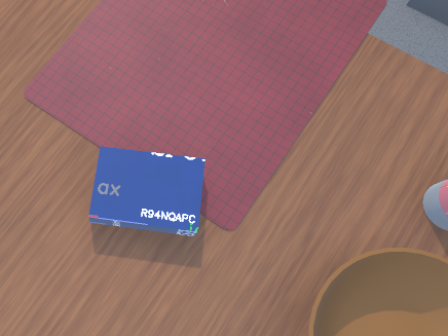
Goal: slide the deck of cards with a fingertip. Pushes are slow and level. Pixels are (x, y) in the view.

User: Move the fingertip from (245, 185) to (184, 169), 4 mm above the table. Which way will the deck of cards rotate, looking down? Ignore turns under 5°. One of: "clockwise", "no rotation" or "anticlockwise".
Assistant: anticlockwise
